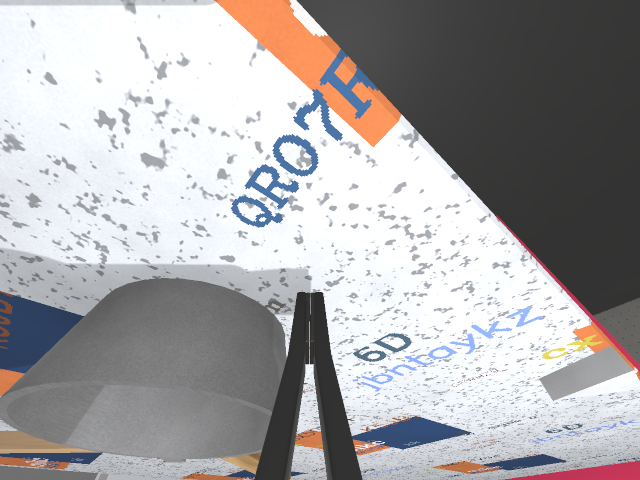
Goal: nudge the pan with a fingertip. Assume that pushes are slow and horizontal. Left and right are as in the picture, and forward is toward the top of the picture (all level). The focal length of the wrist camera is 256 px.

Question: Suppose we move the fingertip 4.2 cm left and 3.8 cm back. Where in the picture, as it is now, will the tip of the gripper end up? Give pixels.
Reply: [233, 348]

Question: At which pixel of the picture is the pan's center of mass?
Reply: [197, 375]

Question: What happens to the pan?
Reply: It slides along with almost no turn.
